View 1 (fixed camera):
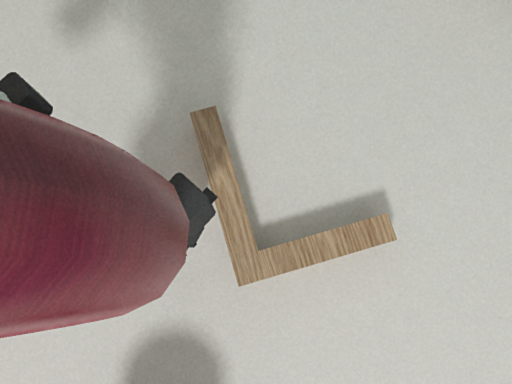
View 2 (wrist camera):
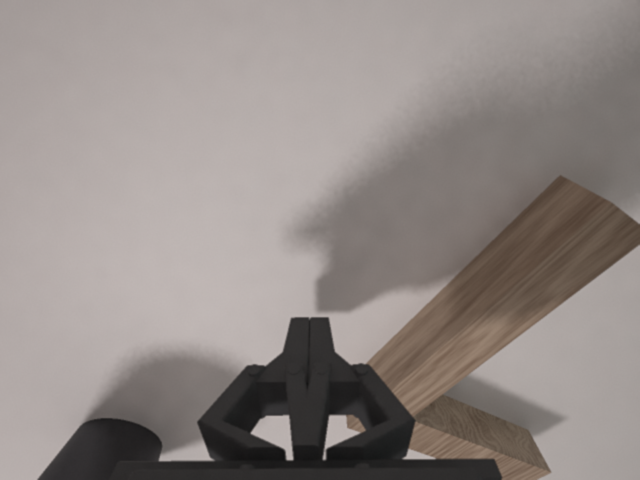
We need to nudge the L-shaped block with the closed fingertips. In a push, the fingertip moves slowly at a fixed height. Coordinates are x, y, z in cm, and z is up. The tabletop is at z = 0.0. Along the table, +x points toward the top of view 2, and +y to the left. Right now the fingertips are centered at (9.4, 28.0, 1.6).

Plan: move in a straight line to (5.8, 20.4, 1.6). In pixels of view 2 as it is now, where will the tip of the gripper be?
(452, 380)

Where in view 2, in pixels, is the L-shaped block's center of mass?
(459, 381)

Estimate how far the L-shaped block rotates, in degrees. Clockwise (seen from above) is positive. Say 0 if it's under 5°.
0

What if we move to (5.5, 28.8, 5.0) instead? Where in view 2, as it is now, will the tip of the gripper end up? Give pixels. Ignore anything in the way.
(291, 455)

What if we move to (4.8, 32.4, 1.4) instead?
(231, 390)
